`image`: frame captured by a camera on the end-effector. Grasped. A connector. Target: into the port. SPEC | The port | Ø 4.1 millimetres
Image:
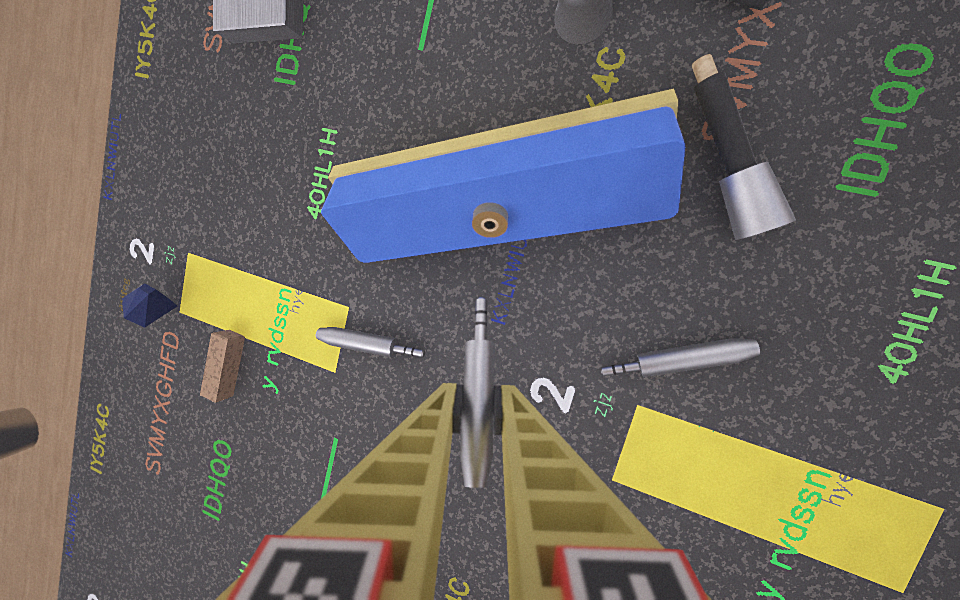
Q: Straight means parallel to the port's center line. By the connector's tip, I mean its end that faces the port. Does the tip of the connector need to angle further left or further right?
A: Further right
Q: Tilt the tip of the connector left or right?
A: Right
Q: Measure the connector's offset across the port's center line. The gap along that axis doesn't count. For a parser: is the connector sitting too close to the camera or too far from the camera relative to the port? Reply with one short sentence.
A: It is too far from the camera.
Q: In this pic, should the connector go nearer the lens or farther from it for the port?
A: Nearer
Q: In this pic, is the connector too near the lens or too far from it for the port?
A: Too far
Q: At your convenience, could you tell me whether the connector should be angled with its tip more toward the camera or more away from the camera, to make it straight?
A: Away
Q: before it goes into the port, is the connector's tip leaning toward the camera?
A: yes
